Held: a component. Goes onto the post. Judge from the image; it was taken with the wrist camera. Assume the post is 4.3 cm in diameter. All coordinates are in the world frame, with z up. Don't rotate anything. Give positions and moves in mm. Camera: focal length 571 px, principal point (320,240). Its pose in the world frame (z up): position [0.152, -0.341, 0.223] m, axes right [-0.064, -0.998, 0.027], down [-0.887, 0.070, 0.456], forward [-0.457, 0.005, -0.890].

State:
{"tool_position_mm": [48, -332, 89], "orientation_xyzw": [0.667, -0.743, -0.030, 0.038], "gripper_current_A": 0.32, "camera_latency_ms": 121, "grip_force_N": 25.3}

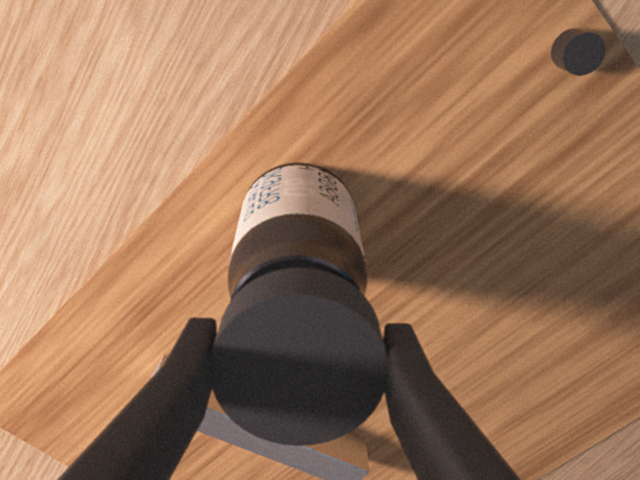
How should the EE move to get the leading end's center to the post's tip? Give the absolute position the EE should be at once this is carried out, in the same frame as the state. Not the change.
[49, -331, 77]

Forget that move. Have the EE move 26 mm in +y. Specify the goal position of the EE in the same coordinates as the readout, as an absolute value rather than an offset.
[48, -306, 89]
